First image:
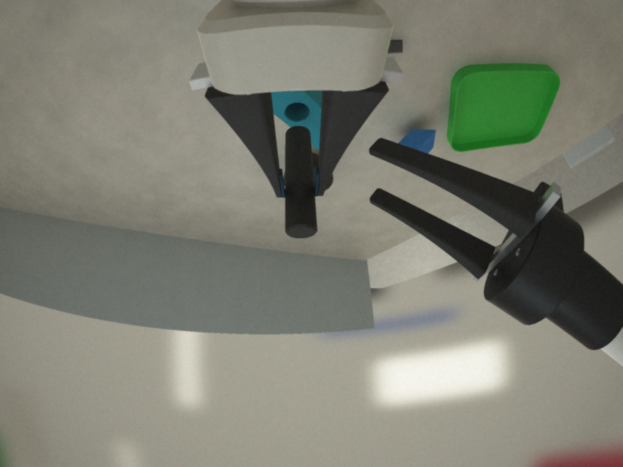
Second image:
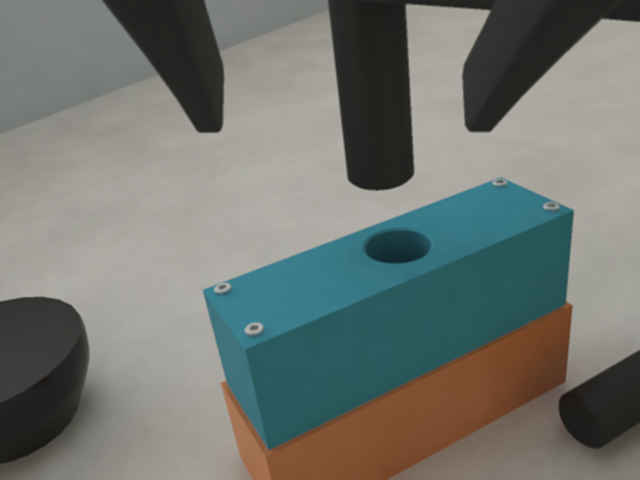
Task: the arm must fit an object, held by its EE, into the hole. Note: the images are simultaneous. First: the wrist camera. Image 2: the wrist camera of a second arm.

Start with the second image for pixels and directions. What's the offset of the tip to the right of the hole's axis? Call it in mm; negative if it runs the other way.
-4
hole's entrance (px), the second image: (397, 244)
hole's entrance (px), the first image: (297, 112)
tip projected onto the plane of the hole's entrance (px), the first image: (297, 115)
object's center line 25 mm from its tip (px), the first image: (298, 154)
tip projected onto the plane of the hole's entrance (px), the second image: (386, 244)
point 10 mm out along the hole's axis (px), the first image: (297, 119)
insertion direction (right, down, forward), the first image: [-0.05, -0.92, 0.39]
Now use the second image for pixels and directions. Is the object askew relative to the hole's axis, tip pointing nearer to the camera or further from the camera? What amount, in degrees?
0 deg
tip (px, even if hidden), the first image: (297, 133)
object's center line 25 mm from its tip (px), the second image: (375, 103)
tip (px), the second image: (381, 177)
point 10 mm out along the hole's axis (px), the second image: (396, 219)
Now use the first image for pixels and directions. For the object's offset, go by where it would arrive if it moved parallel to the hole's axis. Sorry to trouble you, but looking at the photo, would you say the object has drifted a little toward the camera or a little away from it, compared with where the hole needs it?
away
